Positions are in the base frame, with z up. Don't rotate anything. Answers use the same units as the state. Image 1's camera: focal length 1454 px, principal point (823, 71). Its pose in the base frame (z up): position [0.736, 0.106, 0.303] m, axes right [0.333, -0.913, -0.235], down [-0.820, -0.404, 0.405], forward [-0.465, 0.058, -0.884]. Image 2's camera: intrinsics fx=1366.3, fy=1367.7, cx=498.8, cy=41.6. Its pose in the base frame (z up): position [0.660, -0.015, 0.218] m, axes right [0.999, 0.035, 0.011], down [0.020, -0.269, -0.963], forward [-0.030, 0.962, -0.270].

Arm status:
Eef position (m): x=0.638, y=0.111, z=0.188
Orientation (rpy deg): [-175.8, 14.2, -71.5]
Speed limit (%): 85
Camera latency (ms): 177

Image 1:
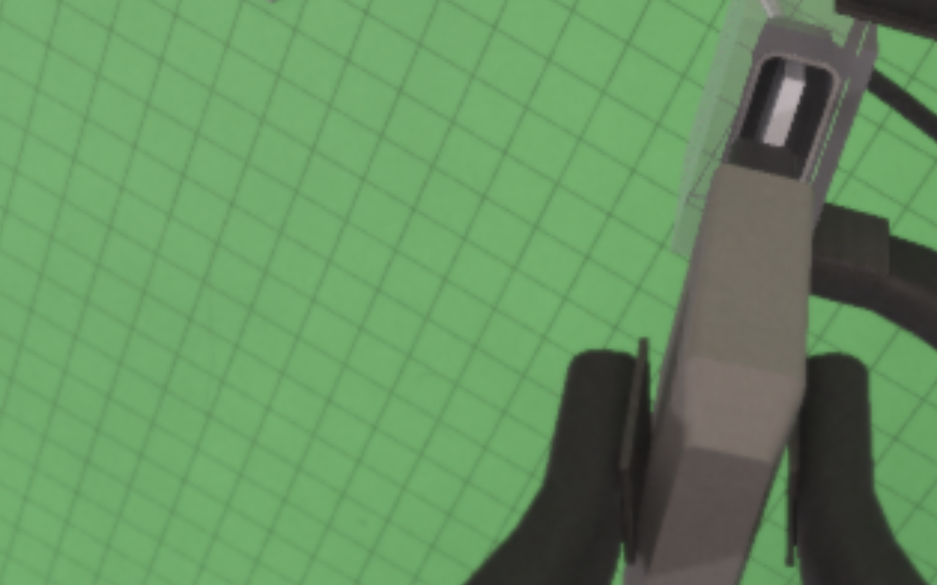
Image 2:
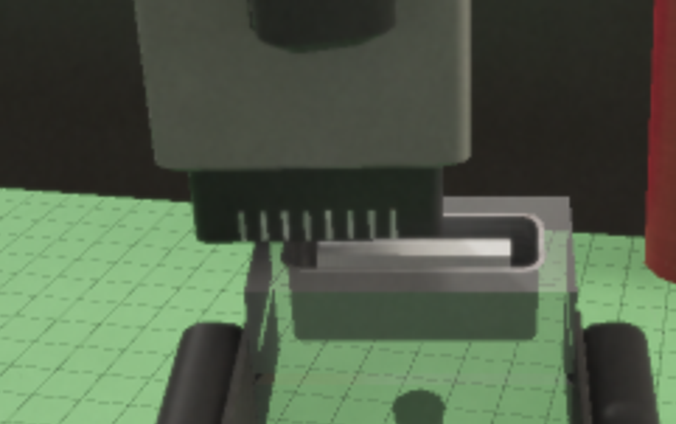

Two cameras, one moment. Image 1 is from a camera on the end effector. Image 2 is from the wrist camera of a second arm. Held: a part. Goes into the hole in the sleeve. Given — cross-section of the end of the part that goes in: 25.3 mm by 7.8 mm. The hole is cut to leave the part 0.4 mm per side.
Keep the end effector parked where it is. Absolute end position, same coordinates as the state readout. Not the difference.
x=0.638, y=0.111, z=0.188

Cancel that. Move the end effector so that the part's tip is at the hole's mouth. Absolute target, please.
x=0.648, y=0.111, z=0.186

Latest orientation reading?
[-175.8, 14.2, -71.5]
